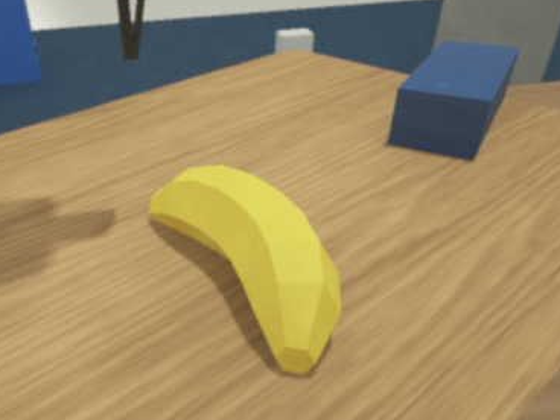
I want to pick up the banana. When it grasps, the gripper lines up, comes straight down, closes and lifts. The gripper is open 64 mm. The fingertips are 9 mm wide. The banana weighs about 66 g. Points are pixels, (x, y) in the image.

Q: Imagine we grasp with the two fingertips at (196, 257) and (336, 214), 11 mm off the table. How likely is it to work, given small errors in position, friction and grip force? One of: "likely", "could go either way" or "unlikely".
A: likely
